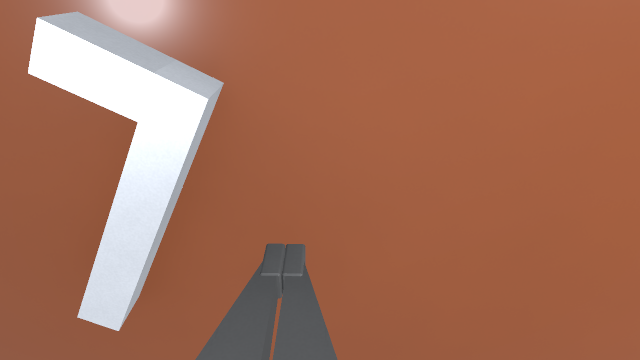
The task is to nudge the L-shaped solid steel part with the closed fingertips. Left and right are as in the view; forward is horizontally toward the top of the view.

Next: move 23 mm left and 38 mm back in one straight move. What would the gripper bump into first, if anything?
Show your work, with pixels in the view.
Path of the gripper's tip: (286, 255) to (228, 336)
Height above the table: 12 mm to 12 mm
Nothing is in the way.
Answer: Nothing
